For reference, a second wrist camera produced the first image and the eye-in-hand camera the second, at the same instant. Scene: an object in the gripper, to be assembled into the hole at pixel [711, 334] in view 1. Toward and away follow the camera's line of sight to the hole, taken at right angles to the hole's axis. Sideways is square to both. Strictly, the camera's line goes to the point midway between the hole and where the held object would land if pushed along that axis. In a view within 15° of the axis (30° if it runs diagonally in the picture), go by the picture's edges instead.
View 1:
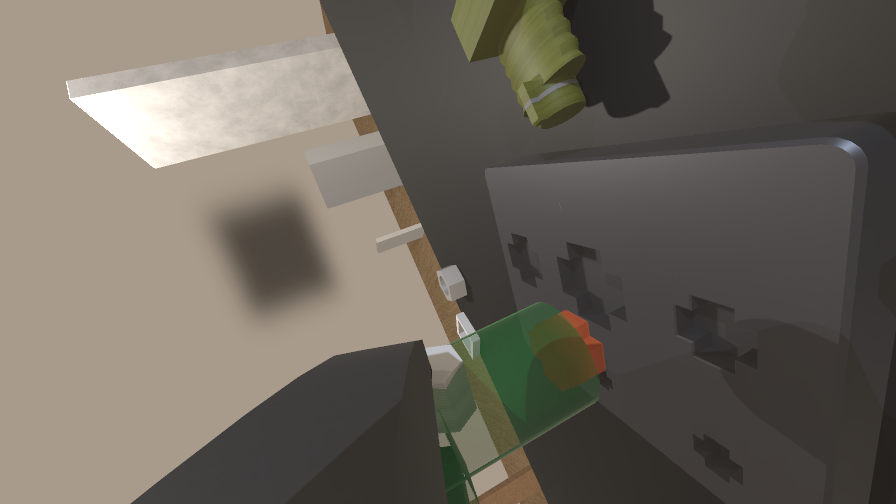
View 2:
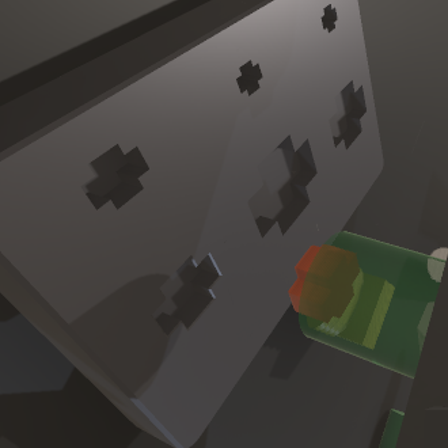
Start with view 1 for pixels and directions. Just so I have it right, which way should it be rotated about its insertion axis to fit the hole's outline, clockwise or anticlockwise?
Anticlockwise
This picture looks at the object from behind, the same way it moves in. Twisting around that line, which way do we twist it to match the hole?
Counterclockwise.
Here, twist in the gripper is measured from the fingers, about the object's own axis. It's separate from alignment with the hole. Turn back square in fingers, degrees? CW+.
+10.1°
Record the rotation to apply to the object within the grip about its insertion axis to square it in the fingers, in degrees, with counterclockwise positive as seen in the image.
-10.1°
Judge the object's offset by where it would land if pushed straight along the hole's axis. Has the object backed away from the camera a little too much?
Yes
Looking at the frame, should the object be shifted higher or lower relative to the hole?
Lower
